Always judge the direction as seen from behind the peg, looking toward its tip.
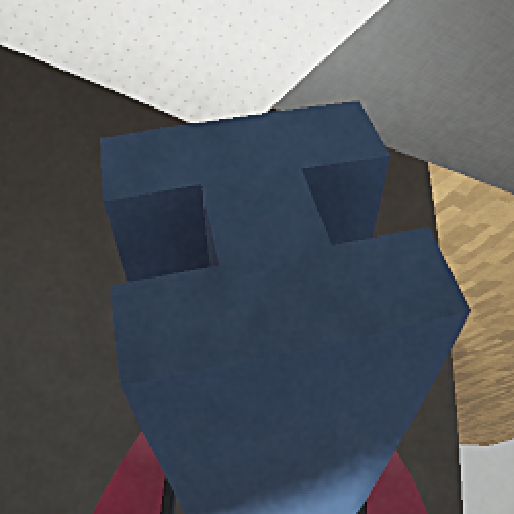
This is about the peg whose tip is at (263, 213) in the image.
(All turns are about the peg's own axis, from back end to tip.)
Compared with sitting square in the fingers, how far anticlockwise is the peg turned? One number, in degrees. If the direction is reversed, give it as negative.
-16
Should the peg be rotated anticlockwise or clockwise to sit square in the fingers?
Anticlockwise
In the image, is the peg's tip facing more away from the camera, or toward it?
Toward
